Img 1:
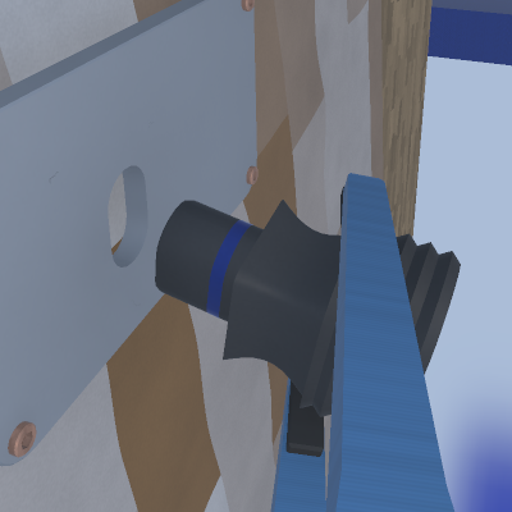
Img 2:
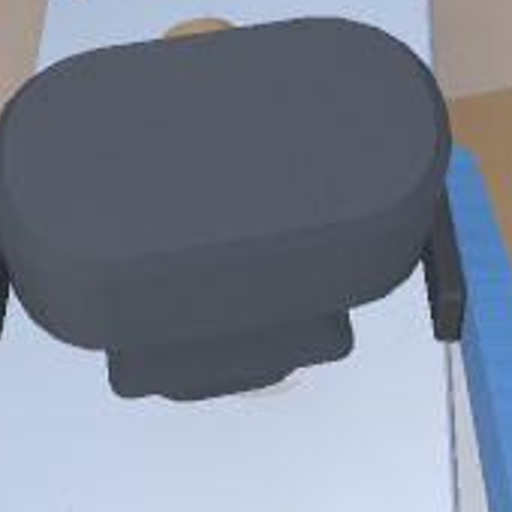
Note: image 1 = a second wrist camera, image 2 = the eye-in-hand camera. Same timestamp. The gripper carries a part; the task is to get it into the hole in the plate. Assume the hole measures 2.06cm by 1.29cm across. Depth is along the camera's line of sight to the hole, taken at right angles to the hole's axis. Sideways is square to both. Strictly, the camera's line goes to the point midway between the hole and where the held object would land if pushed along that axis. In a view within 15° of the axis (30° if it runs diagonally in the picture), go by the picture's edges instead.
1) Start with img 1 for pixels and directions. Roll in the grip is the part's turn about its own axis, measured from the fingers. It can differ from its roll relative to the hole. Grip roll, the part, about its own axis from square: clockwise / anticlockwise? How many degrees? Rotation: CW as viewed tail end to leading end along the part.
anticlockwise, 10 deg
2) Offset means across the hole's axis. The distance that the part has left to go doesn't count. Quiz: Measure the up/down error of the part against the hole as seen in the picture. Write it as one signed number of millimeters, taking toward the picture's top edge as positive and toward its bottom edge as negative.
-3.4 mm
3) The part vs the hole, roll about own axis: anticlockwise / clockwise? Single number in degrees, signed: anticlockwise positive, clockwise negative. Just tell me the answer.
14
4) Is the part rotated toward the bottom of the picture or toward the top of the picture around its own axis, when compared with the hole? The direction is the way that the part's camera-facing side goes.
down
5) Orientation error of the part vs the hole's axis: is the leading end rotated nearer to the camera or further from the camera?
nearer
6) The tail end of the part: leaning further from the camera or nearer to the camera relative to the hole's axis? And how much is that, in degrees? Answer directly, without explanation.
further, 8 deg
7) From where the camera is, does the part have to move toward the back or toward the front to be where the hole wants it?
back
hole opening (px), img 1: (129, 216)
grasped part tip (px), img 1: (173, 244)
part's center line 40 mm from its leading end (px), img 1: (374, 332)
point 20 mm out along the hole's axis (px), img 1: (223, 234)
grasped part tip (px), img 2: (219, 341)
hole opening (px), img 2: (237, 342)
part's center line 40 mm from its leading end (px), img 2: (221, 179)
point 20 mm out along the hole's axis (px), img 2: (197, 274)
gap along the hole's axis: 11.9 mm
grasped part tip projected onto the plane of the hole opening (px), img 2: (242, 379)
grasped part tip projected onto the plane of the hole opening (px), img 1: (116, 232)
